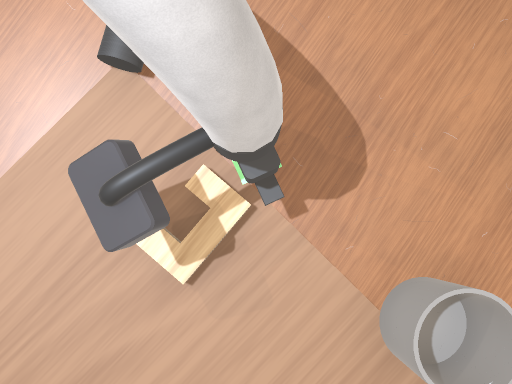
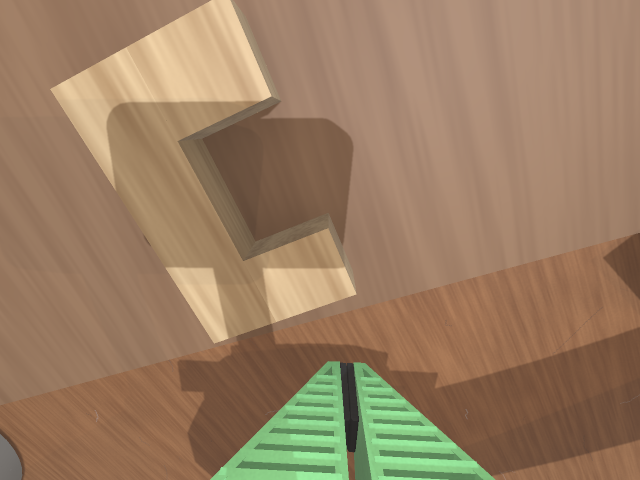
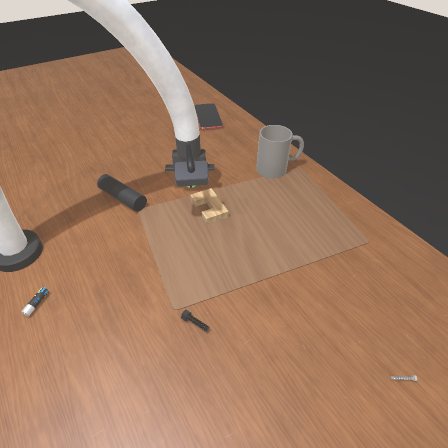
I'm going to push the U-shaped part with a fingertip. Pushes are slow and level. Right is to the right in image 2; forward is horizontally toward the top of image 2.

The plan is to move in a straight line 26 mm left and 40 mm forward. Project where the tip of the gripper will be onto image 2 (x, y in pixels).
[269, 277]

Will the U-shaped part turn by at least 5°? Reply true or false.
false
